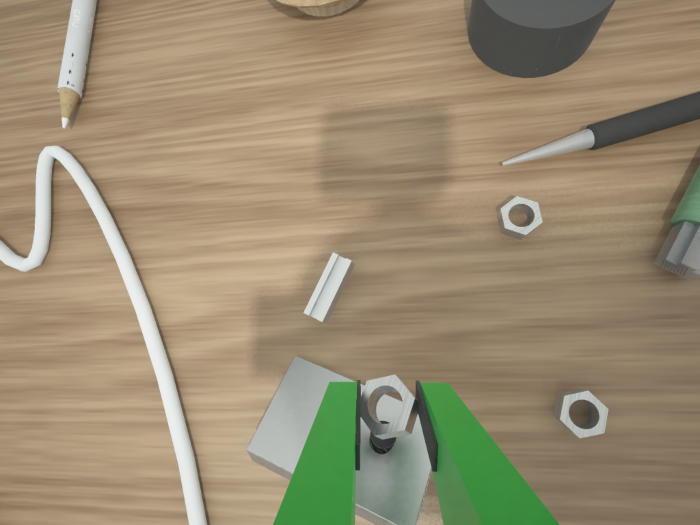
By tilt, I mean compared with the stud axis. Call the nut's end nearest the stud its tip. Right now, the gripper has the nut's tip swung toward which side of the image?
Right
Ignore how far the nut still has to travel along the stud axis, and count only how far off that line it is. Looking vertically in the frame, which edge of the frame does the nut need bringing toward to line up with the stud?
The bottom edge
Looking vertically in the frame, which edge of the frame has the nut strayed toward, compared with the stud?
The top edge
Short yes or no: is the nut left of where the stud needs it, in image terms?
No
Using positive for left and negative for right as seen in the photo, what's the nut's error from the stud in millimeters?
-1.5 mm
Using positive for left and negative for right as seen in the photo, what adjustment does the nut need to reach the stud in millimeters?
+1.5 mm
